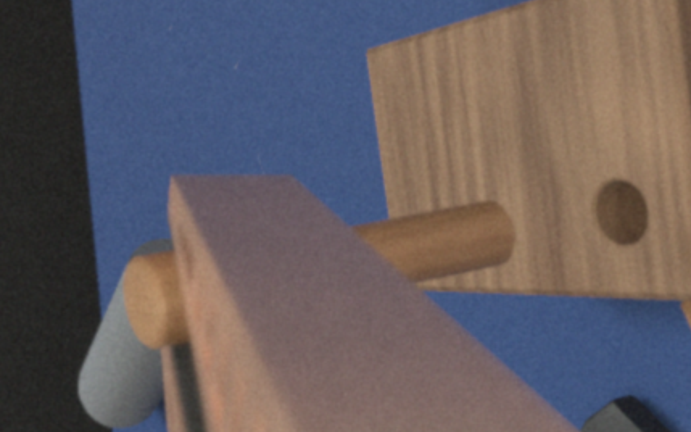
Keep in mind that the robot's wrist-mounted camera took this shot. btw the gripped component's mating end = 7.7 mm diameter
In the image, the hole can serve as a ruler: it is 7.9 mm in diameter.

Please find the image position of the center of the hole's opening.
[618, 213]
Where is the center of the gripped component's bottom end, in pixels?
[491, 233]
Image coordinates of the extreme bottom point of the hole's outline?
[625, 245]
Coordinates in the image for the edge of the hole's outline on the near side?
[645, 208]
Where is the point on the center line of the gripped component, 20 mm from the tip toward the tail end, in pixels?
[344, 262]
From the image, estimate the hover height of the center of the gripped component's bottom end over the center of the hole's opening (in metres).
0.0181
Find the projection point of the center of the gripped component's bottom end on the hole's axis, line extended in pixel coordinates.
[495, 236]
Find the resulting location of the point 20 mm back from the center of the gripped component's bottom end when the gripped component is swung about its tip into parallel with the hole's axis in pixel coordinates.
[342, 260]
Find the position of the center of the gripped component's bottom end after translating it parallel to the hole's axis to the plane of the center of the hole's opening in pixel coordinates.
[614, 209]
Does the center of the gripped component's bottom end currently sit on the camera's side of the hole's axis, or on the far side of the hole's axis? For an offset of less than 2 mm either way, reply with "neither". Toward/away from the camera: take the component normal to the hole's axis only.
neither
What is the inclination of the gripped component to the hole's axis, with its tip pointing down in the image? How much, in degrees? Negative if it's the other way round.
-1
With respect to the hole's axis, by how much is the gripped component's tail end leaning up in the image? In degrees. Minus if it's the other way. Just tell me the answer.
-1
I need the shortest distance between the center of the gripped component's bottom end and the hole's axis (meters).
0.0008
